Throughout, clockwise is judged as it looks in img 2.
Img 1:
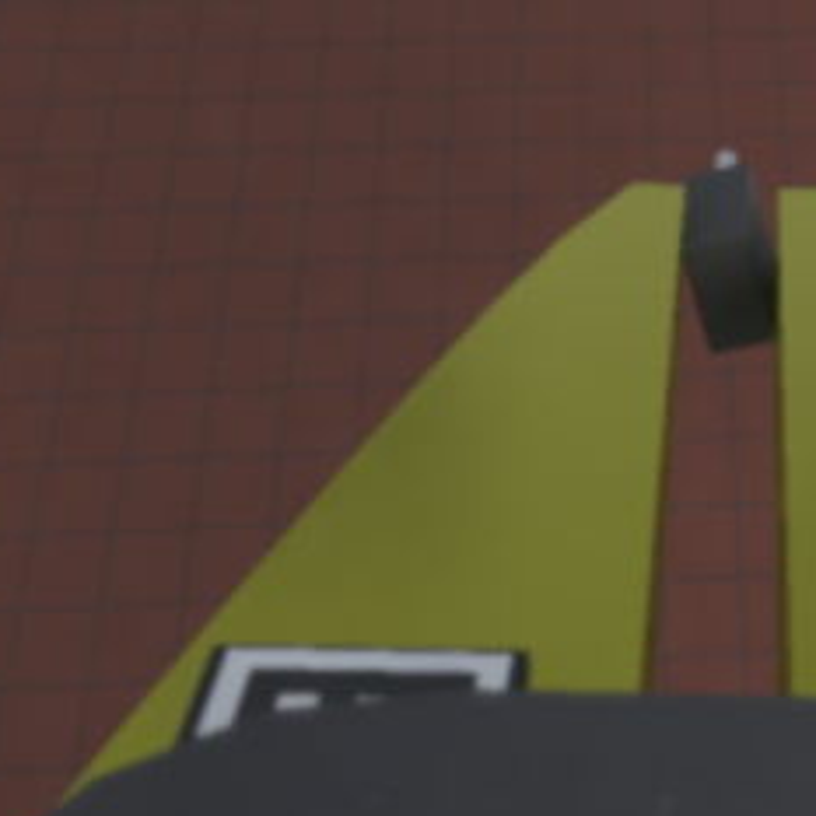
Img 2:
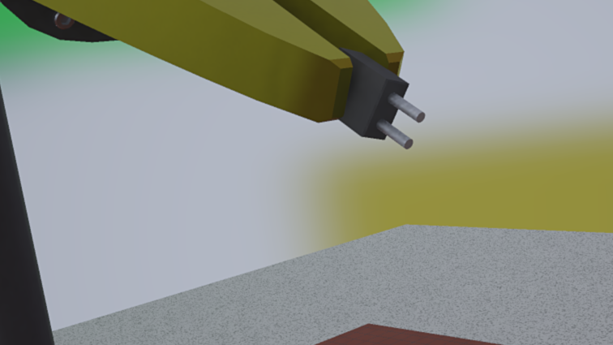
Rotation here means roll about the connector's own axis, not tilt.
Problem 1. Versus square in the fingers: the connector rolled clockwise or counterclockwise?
clockwise

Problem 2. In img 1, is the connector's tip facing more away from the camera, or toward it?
away
